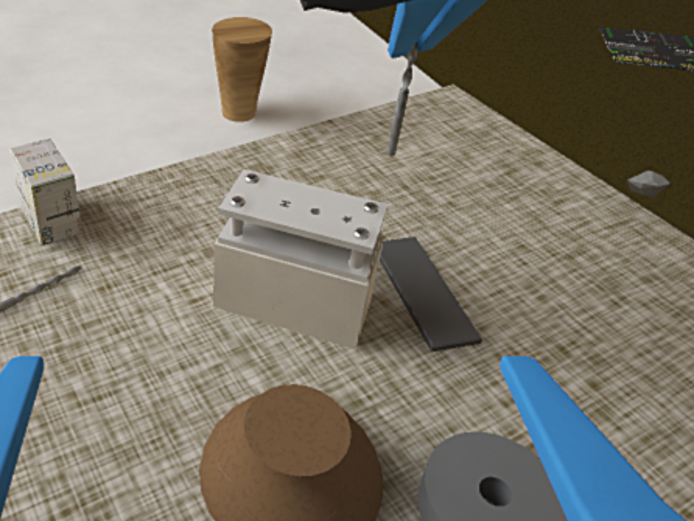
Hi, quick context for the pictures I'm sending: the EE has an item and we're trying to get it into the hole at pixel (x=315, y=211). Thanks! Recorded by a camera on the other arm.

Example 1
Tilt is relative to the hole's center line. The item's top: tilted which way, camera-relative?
Away from the camera.
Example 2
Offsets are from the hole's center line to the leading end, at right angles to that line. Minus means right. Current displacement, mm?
-23.6 mm
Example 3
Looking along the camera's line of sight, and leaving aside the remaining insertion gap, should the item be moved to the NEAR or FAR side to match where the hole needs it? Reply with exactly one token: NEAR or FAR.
NEAR
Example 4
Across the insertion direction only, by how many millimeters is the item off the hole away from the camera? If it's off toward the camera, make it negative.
+16.8 mm
